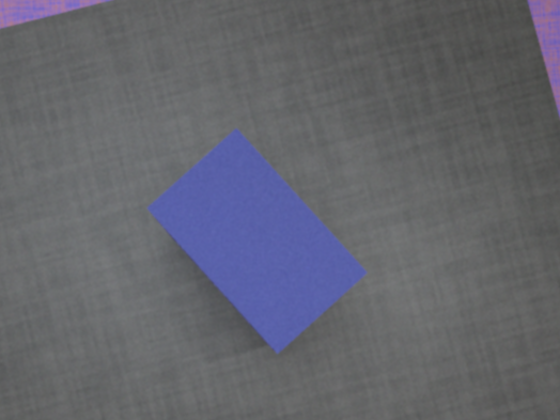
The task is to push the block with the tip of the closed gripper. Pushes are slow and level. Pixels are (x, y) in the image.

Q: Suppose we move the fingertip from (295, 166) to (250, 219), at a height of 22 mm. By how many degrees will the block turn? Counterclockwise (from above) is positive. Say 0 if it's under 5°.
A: 23
